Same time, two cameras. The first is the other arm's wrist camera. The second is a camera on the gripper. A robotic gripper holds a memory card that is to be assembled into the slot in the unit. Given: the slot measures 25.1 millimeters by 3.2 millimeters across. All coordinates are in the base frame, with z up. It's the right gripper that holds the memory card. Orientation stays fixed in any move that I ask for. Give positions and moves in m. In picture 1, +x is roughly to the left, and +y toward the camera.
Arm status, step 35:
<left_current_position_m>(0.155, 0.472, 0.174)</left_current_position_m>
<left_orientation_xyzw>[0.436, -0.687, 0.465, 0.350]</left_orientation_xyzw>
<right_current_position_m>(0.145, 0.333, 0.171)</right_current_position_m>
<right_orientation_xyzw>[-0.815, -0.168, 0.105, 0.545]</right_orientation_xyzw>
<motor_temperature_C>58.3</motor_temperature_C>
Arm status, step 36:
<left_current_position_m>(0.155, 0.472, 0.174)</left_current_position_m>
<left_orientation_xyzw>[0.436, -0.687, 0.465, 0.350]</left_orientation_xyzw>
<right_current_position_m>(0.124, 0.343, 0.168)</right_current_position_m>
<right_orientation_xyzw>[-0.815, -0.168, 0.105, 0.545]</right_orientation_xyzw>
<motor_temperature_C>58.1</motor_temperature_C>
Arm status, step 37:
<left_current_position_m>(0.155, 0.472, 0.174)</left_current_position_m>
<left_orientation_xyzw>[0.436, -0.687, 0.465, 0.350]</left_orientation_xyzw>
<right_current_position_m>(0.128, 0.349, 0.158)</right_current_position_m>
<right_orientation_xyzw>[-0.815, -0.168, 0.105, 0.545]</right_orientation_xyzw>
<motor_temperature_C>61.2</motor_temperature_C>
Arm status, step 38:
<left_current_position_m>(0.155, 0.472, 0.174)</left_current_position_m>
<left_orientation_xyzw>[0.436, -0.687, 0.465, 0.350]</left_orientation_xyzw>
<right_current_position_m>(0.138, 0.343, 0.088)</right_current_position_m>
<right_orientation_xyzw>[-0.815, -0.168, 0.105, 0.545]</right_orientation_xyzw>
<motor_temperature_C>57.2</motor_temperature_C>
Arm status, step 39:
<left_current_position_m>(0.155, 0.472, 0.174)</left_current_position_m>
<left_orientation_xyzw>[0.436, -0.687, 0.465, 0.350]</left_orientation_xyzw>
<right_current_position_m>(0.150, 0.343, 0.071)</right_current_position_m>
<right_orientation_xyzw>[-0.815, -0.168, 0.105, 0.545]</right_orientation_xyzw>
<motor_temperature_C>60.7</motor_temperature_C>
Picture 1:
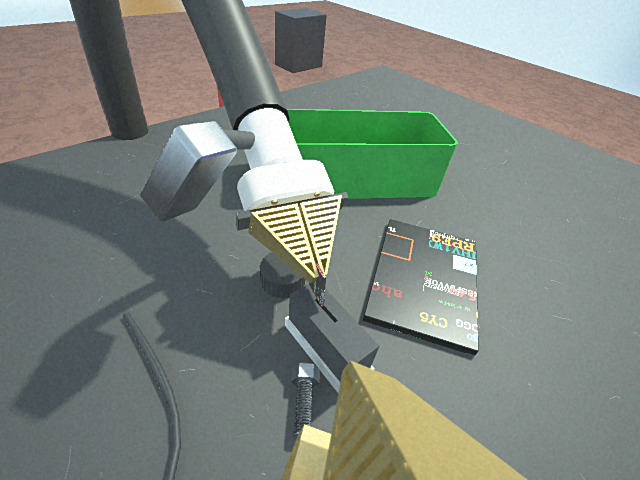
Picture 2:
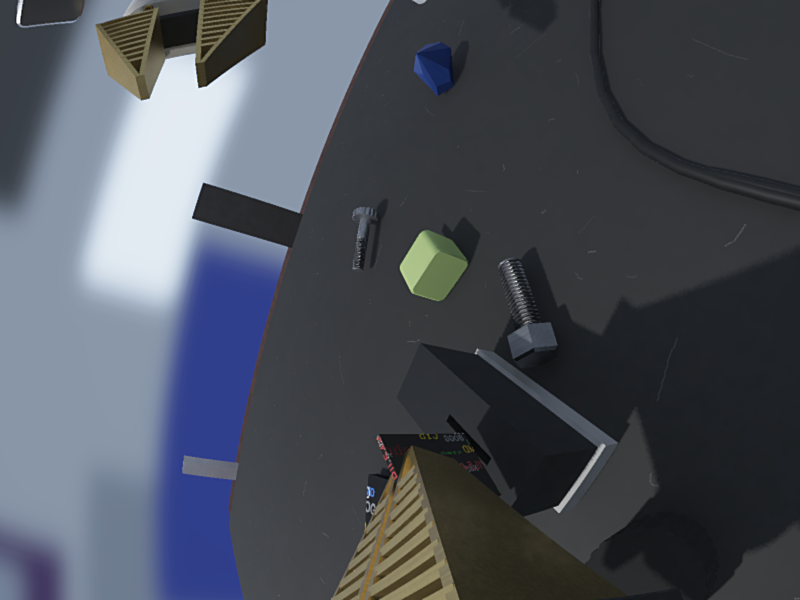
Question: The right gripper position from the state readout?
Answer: (0.150, 0.343, 0.071)
